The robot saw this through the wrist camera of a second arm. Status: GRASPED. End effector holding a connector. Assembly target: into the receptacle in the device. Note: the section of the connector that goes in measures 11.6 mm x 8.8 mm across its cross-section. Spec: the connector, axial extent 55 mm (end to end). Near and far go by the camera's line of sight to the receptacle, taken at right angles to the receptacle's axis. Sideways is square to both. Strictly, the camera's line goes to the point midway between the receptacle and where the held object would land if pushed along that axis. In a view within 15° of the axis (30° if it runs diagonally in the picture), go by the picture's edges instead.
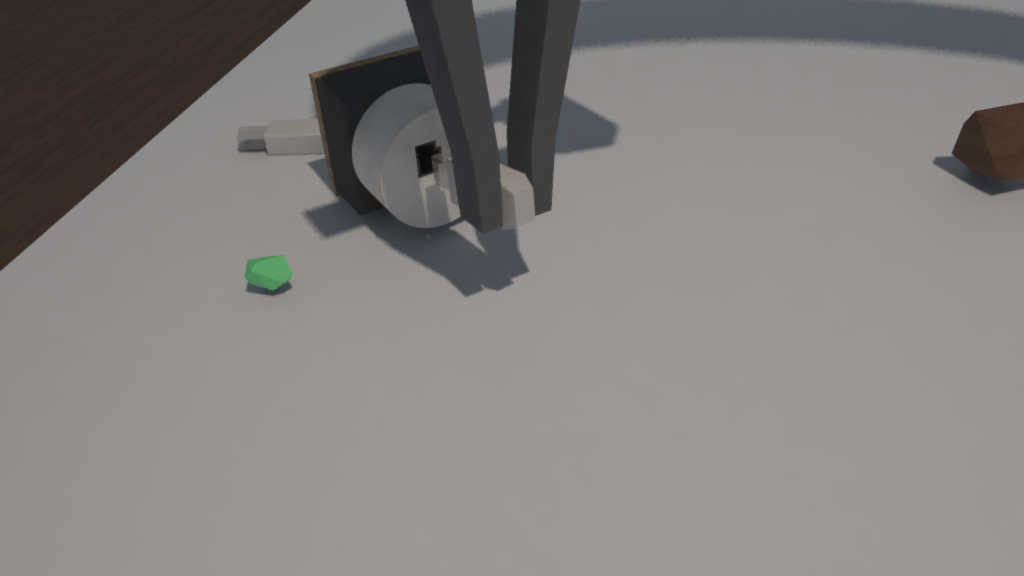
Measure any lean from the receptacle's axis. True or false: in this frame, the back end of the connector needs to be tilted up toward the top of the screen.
False
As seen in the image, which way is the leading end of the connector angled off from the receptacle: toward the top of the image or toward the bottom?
bottom
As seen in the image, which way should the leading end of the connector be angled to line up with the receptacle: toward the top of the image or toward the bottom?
top
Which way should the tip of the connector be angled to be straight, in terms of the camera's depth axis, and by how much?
Toward the camera, 4.5°
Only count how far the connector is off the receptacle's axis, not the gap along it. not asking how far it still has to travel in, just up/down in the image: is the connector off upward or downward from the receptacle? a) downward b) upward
b
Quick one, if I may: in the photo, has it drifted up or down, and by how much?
Up, 0.7 mm
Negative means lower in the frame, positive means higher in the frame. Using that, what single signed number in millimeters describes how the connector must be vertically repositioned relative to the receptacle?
-0.7 mm
